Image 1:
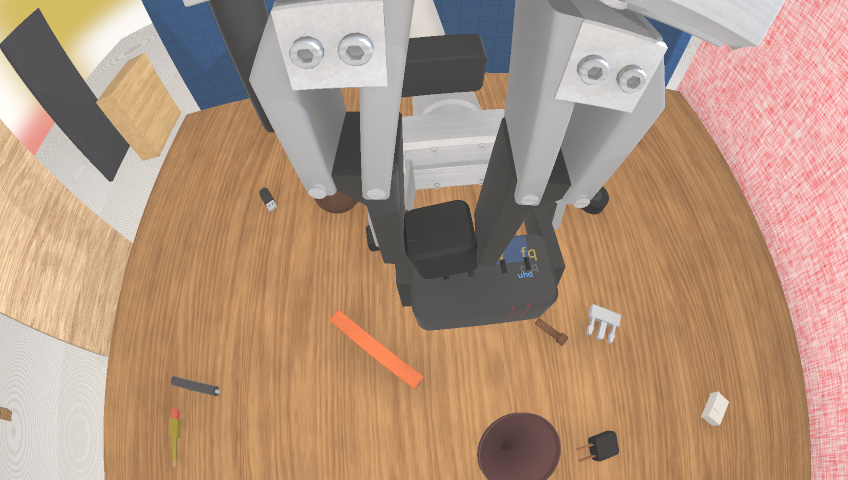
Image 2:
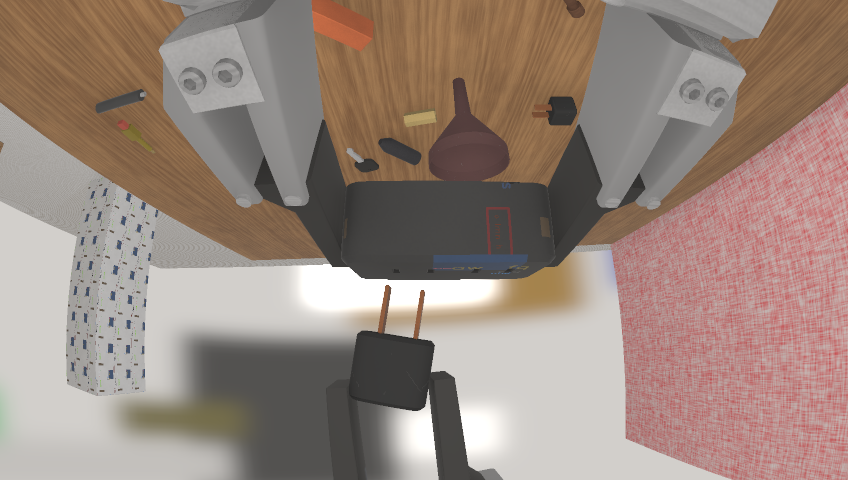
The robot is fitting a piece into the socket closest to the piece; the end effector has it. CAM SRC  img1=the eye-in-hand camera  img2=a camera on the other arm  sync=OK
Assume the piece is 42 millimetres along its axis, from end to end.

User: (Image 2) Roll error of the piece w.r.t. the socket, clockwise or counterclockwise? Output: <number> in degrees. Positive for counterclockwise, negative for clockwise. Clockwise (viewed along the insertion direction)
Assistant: 2.4
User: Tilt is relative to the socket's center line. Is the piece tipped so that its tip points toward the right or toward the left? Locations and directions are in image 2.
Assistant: Its tip points toward the right.
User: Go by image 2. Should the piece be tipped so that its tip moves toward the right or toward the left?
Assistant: Its tip should move toward the left.
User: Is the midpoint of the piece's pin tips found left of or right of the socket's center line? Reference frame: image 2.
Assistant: Left
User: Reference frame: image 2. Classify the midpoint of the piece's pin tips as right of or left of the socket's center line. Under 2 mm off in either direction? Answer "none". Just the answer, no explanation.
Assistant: Left
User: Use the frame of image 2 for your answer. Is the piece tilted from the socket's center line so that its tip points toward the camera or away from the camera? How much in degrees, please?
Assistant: Toward, 0.5°
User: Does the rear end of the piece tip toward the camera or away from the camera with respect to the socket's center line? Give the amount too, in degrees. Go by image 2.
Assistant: Away, 0.5°
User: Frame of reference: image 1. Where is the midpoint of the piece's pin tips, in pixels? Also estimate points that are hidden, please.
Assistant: [452, 267]
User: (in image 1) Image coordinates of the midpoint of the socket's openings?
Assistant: [458, 271]
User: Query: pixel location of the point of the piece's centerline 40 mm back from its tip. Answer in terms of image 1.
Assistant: [437, 229]
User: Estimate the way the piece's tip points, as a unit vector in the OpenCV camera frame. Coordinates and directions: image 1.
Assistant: [0.22, 0.43, 0.88]
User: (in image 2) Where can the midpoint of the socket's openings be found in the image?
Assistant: [413, 271]
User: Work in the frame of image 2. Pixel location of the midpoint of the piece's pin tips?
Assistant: [405, 288]
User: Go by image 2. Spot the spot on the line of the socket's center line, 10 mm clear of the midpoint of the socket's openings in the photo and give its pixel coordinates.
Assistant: [413, 298]
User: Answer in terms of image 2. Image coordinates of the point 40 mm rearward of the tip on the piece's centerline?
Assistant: [388, 396]
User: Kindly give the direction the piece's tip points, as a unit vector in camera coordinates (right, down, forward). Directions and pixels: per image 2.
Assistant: [0.15, -0.95, 0.26]
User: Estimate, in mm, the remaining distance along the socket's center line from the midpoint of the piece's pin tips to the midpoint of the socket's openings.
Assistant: 6.3 mm
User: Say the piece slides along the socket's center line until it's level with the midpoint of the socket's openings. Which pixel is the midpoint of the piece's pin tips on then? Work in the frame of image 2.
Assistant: [406, 271]
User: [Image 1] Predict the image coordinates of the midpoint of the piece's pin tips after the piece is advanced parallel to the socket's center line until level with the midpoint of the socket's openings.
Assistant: [452, 272]
